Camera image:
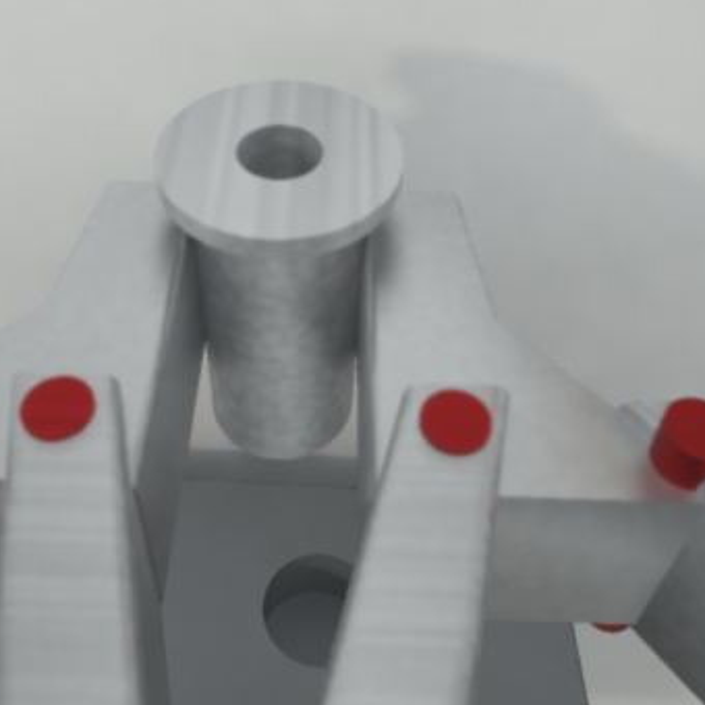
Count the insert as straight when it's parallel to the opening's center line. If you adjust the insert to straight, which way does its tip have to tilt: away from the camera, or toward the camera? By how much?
Toward the camera, 3 degrees

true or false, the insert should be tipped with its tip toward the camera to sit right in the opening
true

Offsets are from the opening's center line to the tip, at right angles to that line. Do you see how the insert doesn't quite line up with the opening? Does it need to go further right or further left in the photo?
It needs to go further right.

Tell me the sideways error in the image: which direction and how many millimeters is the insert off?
Left, 7 mm

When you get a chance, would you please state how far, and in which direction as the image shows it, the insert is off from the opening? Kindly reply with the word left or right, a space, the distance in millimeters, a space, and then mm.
left 7 mm

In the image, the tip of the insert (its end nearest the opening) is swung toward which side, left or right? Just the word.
right

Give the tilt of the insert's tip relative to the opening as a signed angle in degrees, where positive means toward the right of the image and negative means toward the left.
+2°

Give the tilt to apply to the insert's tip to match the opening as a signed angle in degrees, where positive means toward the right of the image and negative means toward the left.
-2°
